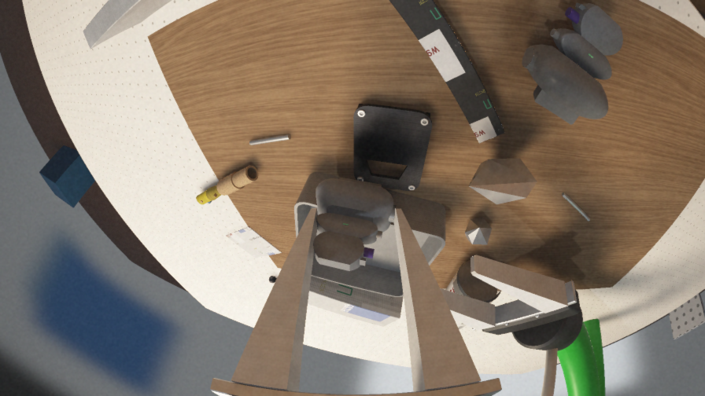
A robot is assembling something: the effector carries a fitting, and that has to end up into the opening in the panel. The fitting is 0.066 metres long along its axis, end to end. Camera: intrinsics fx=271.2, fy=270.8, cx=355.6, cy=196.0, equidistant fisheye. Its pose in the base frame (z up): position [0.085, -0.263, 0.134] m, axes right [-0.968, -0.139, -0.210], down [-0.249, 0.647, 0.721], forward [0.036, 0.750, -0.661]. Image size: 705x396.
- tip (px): (360, 187)
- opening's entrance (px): (385, 170)
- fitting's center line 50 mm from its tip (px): (341, 242)
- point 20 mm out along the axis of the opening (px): (381, 189)
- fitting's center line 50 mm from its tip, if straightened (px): (344, 244)
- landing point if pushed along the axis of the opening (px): (364, 174)
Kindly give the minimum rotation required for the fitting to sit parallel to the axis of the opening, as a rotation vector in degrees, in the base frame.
[-2, -2, 0]
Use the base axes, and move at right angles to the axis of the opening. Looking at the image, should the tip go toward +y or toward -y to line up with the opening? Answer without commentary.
-y
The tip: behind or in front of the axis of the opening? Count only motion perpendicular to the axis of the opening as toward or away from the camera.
behind
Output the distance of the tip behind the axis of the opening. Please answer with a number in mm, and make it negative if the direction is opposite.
9.4
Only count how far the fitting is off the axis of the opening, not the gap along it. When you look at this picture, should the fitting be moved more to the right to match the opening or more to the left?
right
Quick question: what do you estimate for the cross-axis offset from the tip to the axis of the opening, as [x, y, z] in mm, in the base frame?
[-14.7, -9.6, 0.0]
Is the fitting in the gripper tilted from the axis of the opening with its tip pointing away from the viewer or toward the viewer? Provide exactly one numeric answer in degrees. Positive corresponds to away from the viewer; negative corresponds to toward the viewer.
1.6
